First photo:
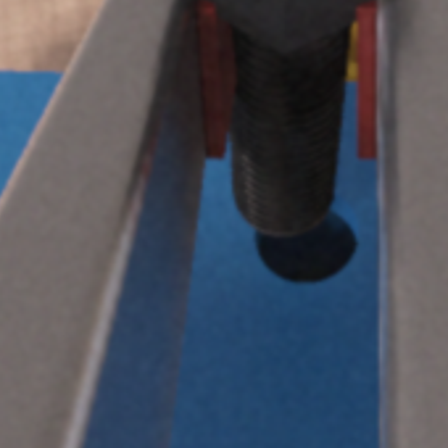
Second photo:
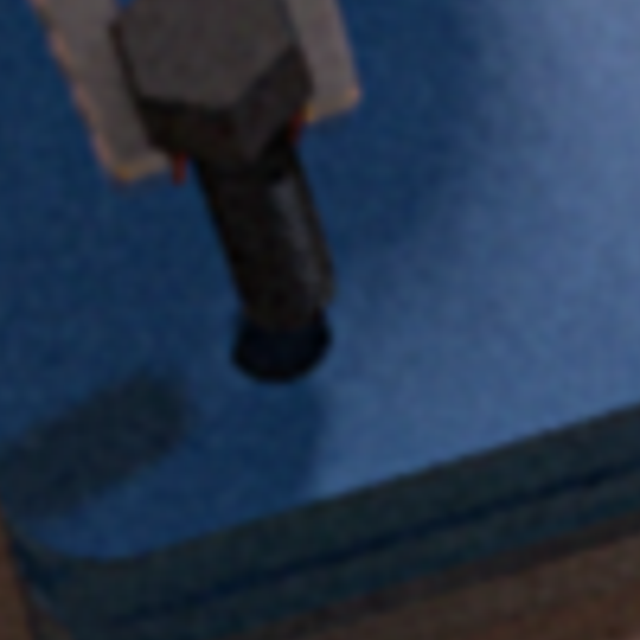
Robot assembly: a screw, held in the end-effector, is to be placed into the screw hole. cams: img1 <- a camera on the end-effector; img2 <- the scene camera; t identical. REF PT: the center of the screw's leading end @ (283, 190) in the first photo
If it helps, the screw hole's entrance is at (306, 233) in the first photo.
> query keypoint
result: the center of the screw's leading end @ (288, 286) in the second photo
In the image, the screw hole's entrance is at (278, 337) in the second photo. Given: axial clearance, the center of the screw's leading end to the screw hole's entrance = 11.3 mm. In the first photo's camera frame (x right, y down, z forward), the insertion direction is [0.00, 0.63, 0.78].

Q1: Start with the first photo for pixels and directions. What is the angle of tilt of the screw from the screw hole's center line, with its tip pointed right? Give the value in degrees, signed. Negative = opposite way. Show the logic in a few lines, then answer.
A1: Tip at (283, 190)
30 mm back along its center line: (287, 56)
If it were straight, that would be at (268, 49)
The difference has a component of 18.2 px right
At about 10.34 px/mm, that's 18.2 / 10.34 = 1.8 mm
Its upper end leans asin(1.8 / 30) = 3° that way, so its tip points left
Final answer: -3
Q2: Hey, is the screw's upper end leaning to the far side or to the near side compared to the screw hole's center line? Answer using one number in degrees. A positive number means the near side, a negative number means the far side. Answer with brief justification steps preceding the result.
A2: Tip at (283, 190)
30 mm back along its center line: (287, 56)
If it were straight, that would be at (268, 49)
The difference has a component of 8.6 px to the near side
At about 8.75 px/mm, that's 8.6 / 8.75 = 1.0 mm
Its upper end leans asin(1.0 / 30) = 2° that way, so its tip points to the far side
Final answer: 2
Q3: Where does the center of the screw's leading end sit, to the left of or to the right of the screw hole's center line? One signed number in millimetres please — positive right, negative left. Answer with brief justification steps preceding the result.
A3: Tip at (283, 190), screw hole at (306, 233)
Gap along the axis ≈ 11.3 mm
Pushed straight in, it lands at (288, 233)
Its miss has a component of 18.3 px left
Scale that way ≈ 8.3 px/mm
Offset = 18.3 / 8.3 = 2.2 mm
Final answer: -2.2
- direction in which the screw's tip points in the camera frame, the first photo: [-0.06, 0.61, 0.79]
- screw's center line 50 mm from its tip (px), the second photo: (216, 73)
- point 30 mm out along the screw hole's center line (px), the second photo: (254, 217)
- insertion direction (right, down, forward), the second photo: [0.00, 0.49, 0.87]
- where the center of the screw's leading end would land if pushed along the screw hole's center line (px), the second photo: (296, 331)
